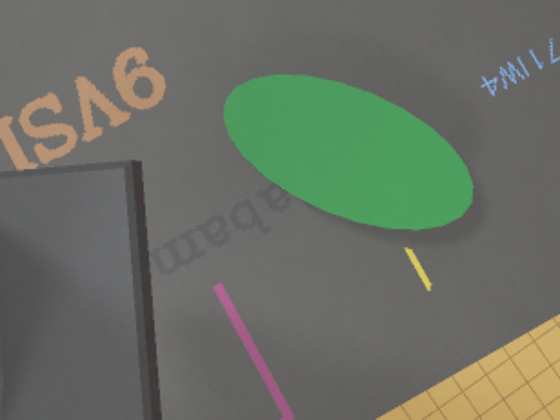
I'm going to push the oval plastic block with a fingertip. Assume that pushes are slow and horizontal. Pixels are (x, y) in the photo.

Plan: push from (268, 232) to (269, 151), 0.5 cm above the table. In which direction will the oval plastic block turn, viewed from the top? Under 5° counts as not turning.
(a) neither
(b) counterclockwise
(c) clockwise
c

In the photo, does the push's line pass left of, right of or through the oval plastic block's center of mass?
Left of it

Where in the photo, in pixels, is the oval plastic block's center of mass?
(343, 152)

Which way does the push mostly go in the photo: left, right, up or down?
up
